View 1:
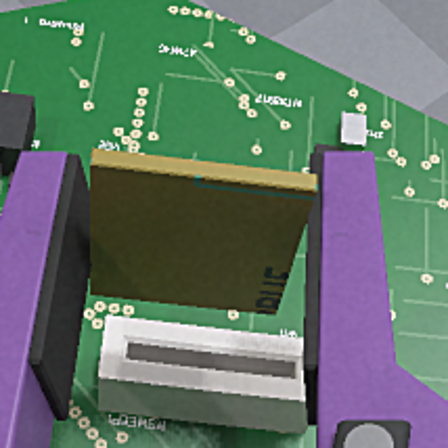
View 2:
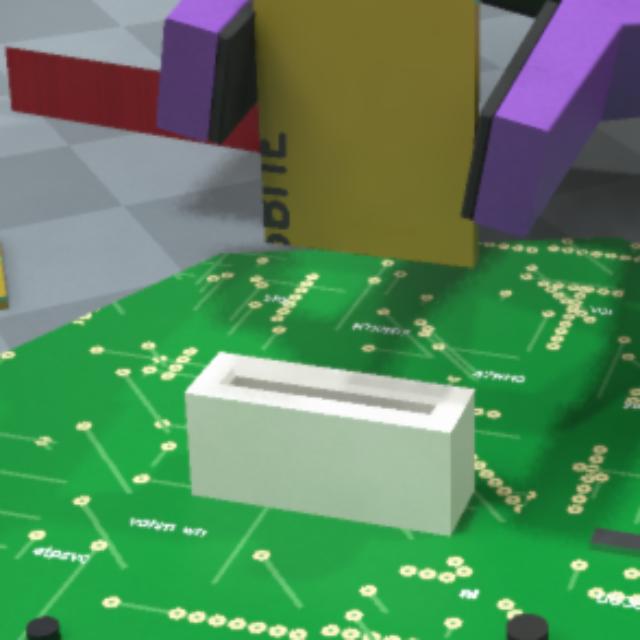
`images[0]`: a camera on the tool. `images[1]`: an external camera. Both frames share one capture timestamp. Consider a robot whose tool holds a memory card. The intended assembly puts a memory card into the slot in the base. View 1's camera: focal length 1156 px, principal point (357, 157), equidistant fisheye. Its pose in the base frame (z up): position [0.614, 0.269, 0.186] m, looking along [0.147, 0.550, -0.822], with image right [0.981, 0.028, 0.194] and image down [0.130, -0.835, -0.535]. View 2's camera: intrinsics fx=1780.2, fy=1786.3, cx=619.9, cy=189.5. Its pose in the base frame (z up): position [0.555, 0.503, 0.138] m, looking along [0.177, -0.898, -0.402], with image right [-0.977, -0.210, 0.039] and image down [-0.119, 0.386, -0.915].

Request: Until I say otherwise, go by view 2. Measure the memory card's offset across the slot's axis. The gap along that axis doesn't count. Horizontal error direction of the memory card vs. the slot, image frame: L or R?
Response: R
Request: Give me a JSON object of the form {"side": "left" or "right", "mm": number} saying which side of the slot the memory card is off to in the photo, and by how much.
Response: {"side": "right", "mm": 5}
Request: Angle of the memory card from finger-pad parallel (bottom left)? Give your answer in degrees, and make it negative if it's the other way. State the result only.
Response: -11
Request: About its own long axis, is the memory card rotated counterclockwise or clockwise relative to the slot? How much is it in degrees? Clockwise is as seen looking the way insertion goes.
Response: Counterclockwise, 1°
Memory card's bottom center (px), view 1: (183, 299)
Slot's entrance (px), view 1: (212, 359)
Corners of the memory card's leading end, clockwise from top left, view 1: (92, 281), (276, 301), (275, 316), (90, 295)
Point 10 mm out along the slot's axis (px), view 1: (218, 330)
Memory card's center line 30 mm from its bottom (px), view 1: (202, 178)
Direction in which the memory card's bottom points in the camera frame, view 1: [-0.20, 0.53, 0.82]
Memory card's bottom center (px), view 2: (371, 252)
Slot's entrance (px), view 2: (331, 390)
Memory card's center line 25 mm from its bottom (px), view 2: (366, 37)
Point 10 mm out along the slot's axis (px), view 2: (328, 313)
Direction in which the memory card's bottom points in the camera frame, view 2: [-0.04, 0.92, 0.40]
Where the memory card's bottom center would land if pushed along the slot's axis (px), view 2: (373, 397)
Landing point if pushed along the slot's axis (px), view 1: (175, 354)
